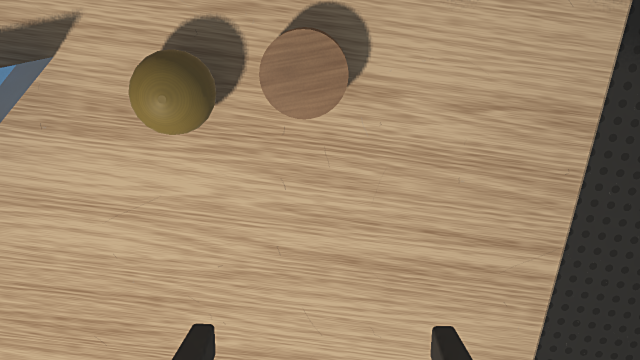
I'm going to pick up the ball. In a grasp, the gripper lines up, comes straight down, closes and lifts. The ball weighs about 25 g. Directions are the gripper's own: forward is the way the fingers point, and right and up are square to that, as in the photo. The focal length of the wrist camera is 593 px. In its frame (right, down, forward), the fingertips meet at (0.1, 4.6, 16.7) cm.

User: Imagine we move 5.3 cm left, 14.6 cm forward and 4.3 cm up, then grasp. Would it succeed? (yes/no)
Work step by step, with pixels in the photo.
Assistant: Open fingertips: (156, 101) and (279, 101)
Their height above the table: 2.8 cm
Way in: a finger hits the ball at (148, 98).
Answer: no

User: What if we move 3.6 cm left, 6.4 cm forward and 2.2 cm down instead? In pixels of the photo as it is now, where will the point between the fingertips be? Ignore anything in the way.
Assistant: (231, 300)
